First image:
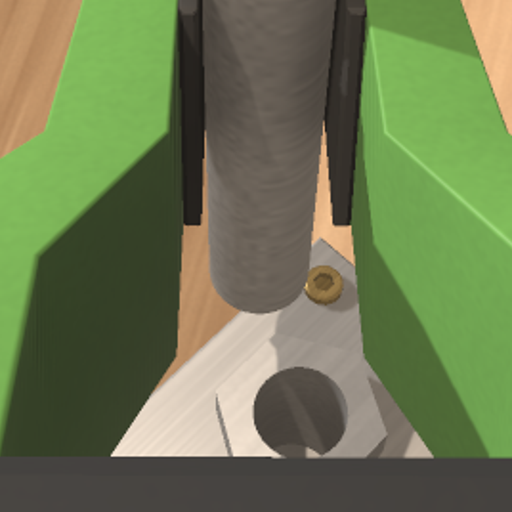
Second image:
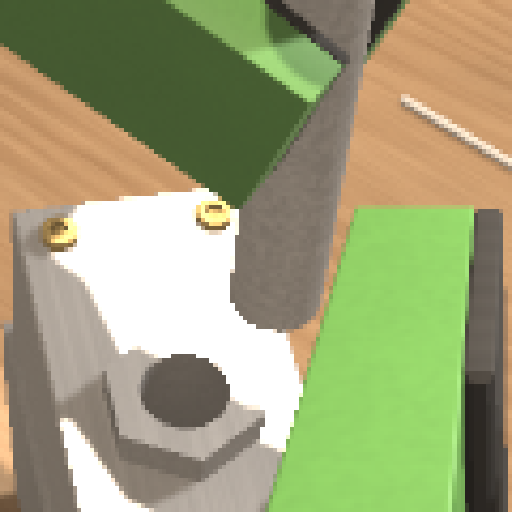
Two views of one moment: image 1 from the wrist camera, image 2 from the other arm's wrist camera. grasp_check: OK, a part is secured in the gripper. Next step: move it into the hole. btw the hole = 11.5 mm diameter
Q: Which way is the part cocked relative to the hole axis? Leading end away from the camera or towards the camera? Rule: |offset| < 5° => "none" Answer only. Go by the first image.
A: none
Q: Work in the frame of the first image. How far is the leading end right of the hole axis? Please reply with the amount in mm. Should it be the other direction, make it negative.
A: -6.0
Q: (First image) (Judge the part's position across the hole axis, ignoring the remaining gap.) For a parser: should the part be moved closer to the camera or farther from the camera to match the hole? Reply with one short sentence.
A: It should be moved closer to the camera.
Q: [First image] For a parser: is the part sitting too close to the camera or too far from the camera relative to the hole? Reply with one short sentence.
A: It is too far from the camera.
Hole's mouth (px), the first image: (300, 412)
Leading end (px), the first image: (259, 267)
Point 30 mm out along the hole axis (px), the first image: (312, 300)
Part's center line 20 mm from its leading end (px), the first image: (262, 173)
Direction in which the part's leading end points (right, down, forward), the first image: [-0.01, 0.62, 0.78]
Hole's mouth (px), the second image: (185, 390)
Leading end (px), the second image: (275, 294)
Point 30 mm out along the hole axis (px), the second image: (198, 248)
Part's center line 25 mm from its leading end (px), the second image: (295, 161)
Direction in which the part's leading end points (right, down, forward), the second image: [-0.20, 0.56, 0.81]
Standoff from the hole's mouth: 21.5 mm
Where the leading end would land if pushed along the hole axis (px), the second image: (261, 392)
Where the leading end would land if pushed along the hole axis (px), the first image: (256, 349)
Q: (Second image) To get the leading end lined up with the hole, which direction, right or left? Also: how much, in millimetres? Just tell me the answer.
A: 9.6 mm left
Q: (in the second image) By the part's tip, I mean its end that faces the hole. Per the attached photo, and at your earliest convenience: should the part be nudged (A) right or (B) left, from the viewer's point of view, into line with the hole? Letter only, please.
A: B
